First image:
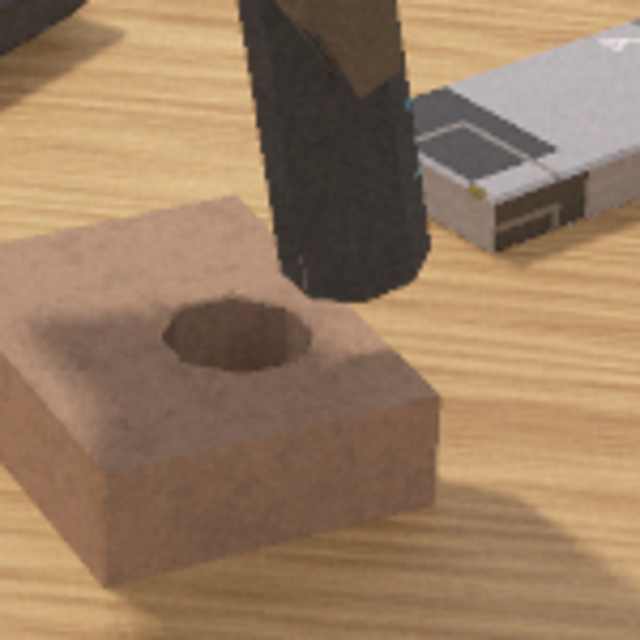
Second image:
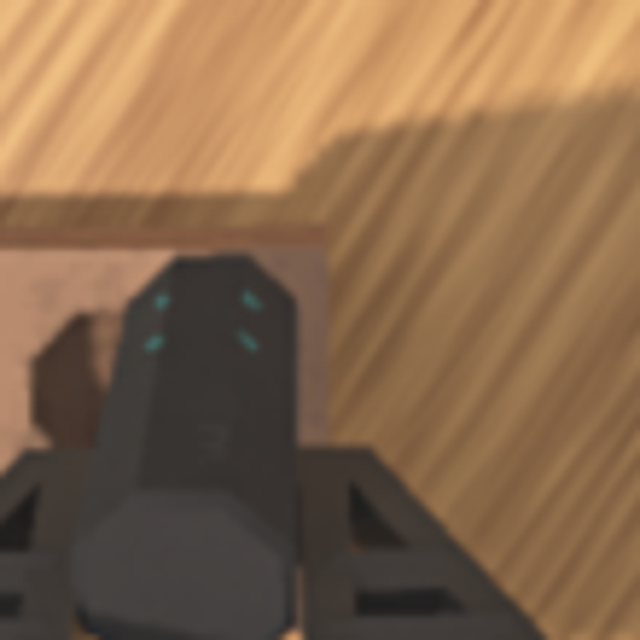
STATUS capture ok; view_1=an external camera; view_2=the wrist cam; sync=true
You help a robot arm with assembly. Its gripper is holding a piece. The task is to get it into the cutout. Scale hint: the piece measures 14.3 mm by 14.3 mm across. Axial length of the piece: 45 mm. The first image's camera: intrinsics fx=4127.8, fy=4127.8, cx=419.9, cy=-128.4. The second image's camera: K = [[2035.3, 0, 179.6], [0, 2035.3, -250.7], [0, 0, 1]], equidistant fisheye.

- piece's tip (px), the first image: [357, 266]
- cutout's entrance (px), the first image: [237, 333]
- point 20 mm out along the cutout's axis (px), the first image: [244, 159]
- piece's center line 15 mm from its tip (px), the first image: [338, 140]
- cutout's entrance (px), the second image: [112, 392]
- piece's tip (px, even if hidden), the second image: [213, 328]
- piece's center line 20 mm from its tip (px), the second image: [202, 429]
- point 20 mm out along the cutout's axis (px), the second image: [90, 450]
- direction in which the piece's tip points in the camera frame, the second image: [0.06, -0.11, 0.99]
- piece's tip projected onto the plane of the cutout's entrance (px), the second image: [218, 303]
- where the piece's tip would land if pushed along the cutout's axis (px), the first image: [352, 360]
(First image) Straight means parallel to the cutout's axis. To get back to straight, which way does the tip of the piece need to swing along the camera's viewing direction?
Toward the camera
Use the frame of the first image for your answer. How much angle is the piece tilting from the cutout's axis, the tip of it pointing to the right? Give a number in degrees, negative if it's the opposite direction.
+9.6
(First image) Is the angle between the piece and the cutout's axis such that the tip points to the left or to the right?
right
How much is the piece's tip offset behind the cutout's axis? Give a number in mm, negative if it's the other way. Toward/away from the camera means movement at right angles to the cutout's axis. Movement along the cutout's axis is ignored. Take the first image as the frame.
-4.7
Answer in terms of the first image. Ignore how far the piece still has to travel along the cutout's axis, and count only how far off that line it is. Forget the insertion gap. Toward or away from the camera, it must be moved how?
Away from the camera
